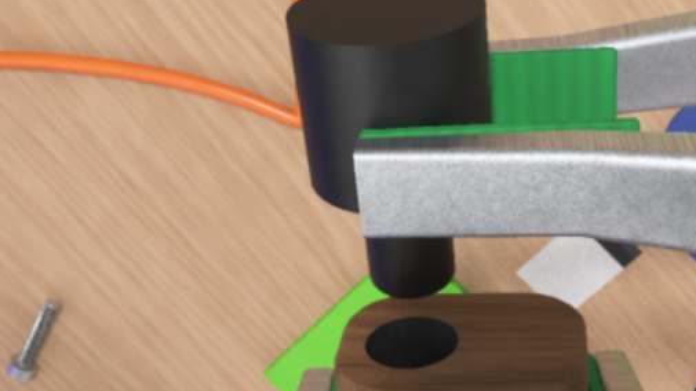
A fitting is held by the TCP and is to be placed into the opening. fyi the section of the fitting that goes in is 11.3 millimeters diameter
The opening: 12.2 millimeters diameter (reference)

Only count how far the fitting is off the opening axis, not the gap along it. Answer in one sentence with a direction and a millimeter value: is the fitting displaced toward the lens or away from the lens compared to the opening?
It is displaced 5.5 mm away from the lens.
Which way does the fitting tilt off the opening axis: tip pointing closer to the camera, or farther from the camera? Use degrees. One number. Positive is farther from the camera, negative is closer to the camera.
5
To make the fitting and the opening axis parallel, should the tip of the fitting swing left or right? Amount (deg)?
0 degrees
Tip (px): (412, 274)
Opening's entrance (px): (411, 341)
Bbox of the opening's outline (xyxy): [364, 316, 458, 368]
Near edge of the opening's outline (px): (414, 368)
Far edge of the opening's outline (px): (409, 317)
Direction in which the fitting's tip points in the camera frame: [0.07, 0.84, 0.53]
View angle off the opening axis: 57 degrees
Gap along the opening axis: 6.8 mm
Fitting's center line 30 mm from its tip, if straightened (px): (392, 55)
